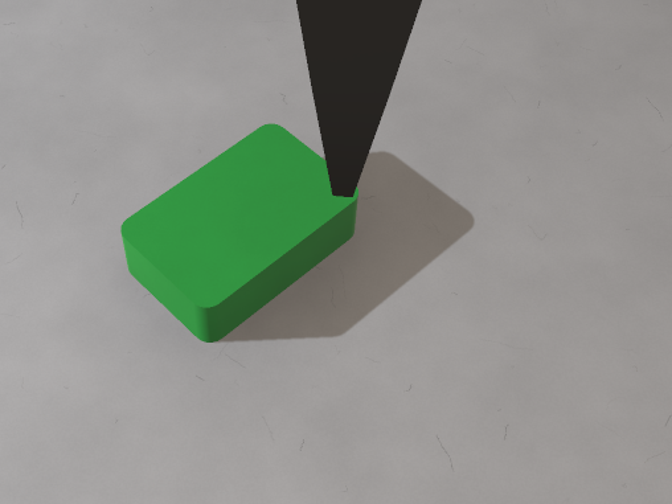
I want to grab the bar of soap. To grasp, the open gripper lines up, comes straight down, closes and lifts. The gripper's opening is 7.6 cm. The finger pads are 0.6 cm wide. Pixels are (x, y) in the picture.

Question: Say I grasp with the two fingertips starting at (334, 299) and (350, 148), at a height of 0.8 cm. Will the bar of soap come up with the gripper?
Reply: No.
